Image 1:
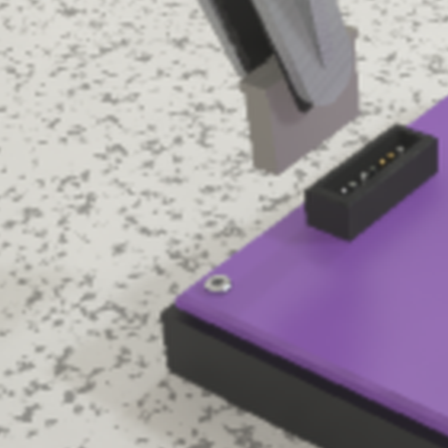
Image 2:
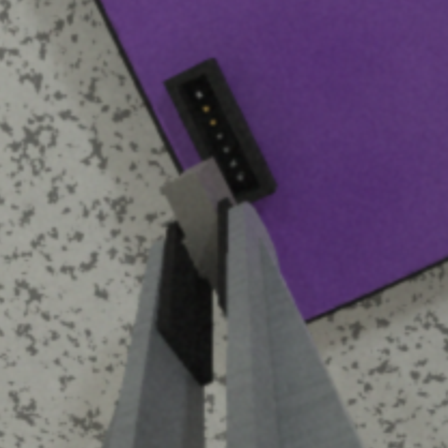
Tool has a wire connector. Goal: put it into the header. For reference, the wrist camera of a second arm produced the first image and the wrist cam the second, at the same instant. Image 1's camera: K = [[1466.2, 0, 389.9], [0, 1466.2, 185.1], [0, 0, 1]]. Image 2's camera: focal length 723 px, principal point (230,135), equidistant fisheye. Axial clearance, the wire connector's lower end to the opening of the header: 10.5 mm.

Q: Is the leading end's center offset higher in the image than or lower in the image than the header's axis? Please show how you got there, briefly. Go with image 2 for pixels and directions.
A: Leading end at (229,222), header at (218,137)
Gap along the axis ≈ 10.5 mm
Pushed straight in, it lands at (235,209)
Its miss has a component of 72.3 px toward the bottom of the picture
Scale that way ≈ 5.08 px/mm
Offset = 72.3 / 5.08 = 14.2 mm
Final answer: lower

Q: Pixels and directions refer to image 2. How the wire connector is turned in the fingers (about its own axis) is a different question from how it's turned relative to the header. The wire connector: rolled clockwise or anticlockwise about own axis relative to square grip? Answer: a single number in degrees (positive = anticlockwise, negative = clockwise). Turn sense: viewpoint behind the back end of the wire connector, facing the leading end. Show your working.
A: Across its leading end, its midline runs from (199,163) to (258,279)
Square in the fingers, that would run from (199,163) to (258,279)
So it's rolled about 0°
Final answer: 0

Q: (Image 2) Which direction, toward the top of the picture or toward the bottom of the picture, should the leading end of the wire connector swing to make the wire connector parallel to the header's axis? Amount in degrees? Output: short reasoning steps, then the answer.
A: Leading end at (229,222)
10 mm back along its center line: (221,237)
If it were straight, that would be at (222,235)
The difference has a component of 1.9 px toward the bottom of the picture
At about 5.76 px/mm, that's 1.9 / 5.76 = 0.3 mm
Its back end leans asin(0.3 / 10) = 2° that way, so its leading end points toward the top of the picture
Final answer: 2° down
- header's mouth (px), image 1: (372,161)
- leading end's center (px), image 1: (308,142)
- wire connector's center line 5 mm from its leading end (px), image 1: (306,118)
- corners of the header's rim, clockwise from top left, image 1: (319,186), (397,128), (423,138), (345,197)
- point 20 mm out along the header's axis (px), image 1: (369,68)
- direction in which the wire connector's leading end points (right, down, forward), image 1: [0.06, 0.83, 0.55]
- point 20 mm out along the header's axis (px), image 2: (202,150)
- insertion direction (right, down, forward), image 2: [0.11, -0.11, 0.99]
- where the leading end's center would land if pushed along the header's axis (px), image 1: (311,190)
